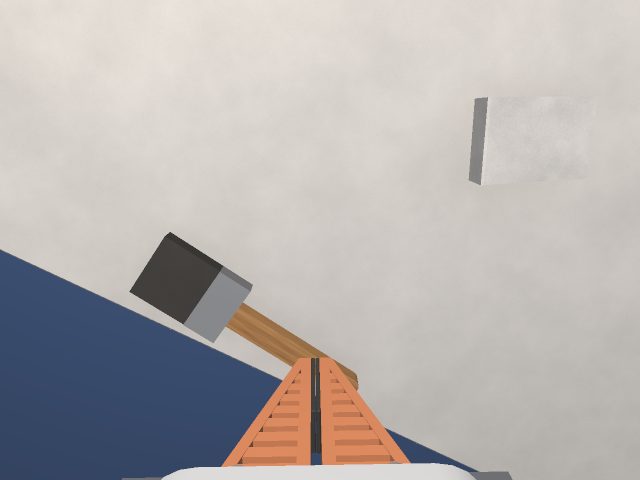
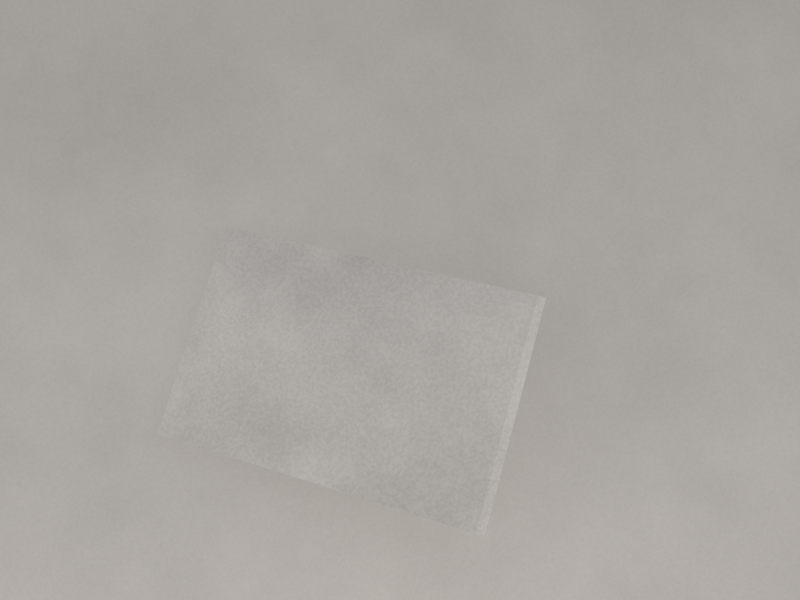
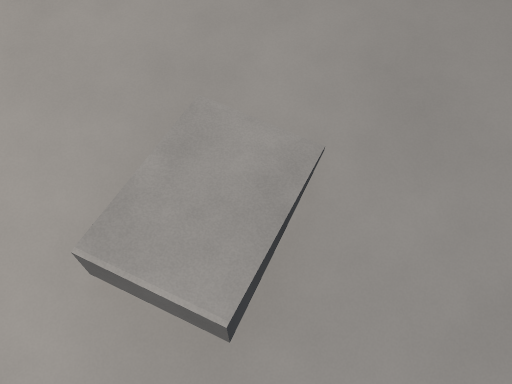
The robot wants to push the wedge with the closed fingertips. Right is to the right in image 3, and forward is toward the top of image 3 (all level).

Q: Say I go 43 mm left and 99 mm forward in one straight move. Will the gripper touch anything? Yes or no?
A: No
